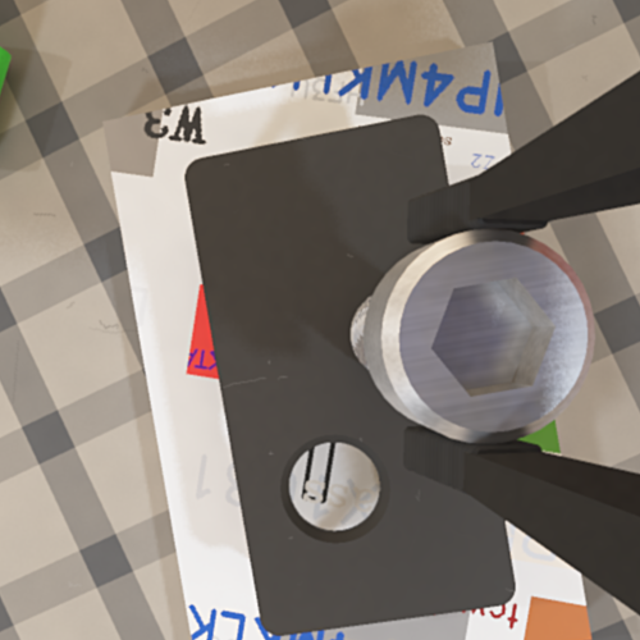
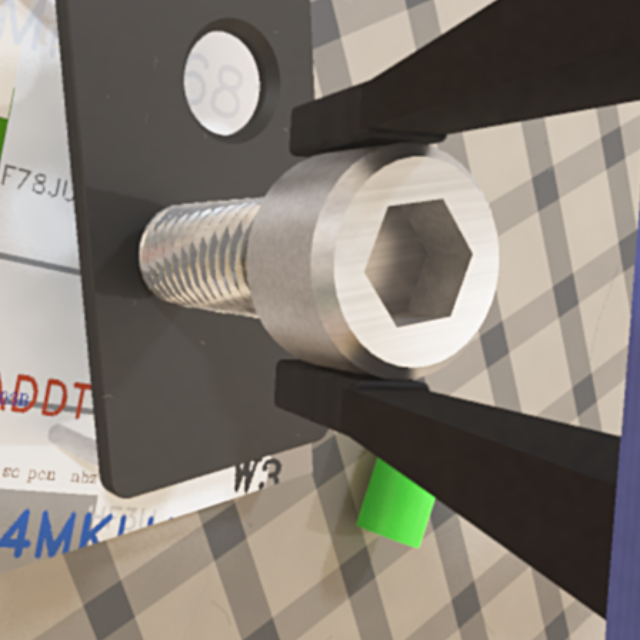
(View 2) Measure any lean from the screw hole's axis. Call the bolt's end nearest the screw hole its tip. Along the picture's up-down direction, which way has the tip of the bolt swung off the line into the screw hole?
Downward
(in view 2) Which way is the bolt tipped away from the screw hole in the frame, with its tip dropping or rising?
dropping
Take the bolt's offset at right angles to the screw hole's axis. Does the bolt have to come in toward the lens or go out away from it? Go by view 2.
out
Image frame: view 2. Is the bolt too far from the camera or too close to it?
Too close to the camera, by 17.1 mm.
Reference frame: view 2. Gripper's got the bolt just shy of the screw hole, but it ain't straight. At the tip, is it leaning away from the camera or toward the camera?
Away
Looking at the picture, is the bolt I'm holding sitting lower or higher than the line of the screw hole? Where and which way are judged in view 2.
lower
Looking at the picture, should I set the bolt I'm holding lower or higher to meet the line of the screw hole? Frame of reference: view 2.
higher
